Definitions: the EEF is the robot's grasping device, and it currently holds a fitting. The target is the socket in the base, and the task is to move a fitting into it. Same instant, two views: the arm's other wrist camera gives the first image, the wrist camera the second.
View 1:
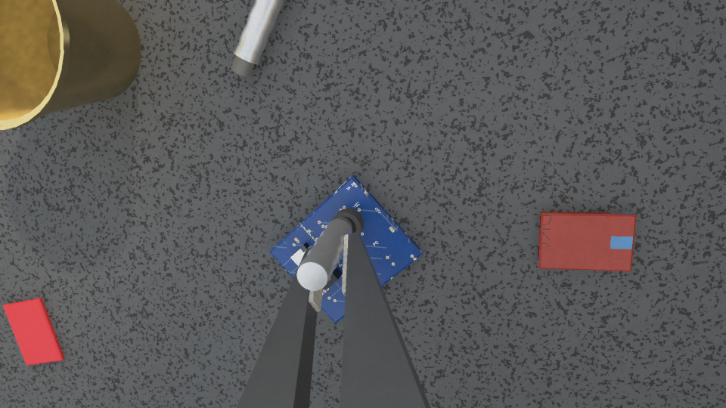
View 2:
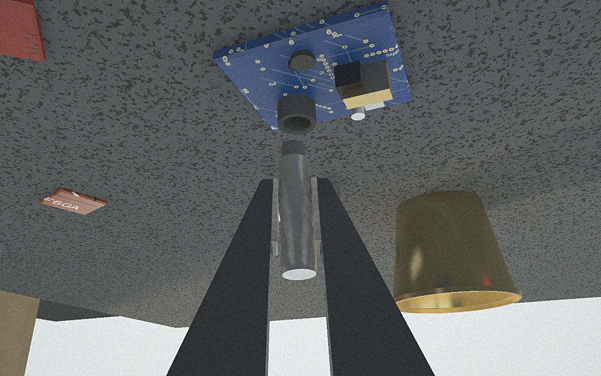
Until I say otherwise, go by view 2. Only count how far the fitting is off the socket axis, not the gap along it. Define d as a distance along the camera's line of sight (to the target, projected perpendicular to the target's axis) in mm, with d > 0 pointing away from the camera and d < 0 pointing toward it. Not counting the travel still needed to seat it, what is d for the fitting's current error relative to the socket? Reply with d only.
1.8
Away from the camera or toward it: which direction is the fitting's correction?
Toward the camera.
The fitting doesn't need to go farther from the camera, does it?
No, it doesn't.
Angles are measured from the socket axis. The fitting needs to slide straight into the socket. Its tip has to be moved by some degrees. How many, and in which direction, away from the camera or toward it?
5 degrees, toward the camera.
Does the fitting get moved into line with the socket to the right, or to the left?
right
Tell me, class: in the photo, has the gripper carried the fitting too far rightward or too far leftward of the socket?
It has carried it too far leftward.
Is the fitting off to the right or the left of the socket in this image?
The left
